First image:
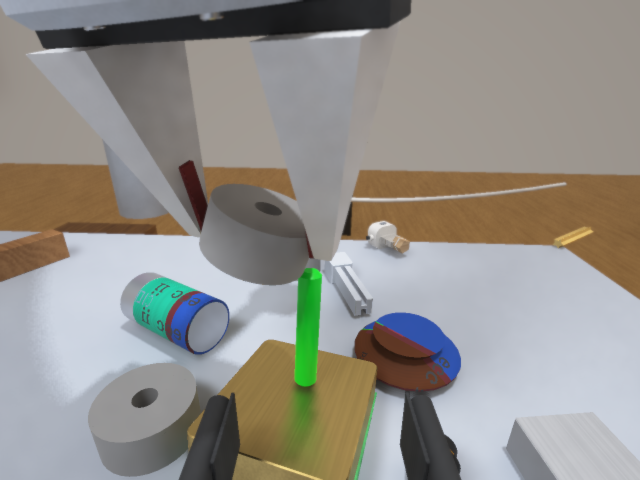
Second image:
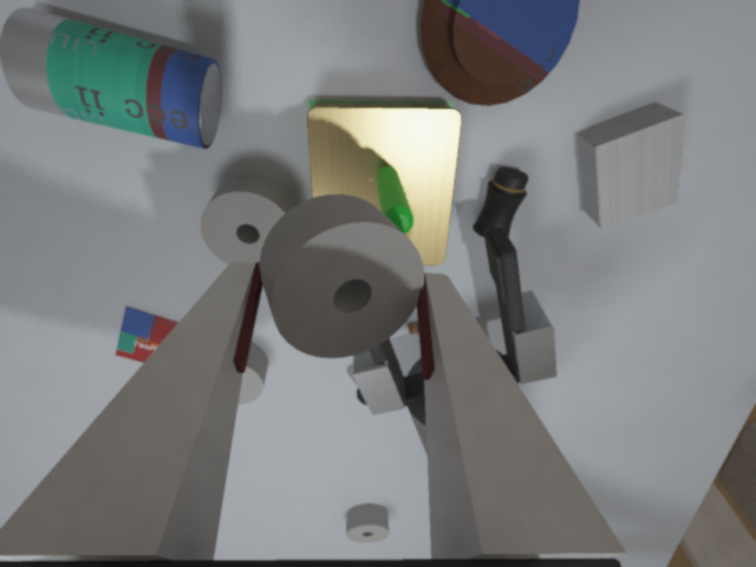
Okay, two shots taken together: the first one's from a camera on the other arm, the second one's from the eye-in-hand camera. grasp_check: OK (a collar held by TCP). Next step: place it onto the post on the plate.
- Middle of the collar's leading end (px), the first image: (253, 253)
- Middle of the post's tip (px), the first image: (310, 270)
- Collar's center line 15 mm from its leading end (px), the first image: (264, 220)
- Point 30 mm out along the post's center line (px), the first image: (313, 197)
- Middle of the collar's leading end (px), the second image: (331, 260)
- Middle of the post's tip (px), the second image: (399, 223)
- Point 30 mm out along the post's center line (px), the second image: (410, 268)
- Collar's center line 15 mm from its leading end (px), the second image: (346, 286)
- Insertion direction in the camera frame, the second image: [-0.05, -0.50, 0.87]
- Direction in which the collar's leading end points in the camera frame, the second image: [-0.38, -0.51, 0.77]
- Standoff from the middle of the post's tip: 7.2 mm
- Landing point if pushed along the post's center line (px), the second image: (332, 250)
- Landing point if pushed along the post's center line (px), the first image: (253, 269)

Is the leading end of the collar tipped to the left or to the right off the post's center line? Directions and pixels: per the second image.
Left

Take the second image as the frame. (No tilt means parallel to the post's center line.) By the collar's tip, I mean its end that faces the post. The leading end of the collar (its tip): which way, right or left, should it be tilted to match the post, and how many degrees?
Right, 19°

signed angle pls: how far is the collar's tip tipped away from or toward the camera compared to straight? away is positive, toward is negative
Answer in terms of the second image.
-4°

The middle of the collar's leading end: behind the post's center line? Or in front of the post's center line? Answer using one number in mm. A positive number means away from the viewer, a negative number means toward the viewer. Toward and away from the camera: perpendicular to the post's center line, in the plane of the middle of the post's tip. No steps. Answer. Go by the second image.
8.0

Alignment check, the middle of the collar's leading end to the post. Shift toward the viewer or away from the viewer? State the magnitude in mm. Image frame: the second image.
Toward, 8.0 mm

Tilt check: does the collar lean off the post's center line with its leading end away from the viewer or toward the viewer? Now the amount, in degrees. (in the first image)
Away, 11°
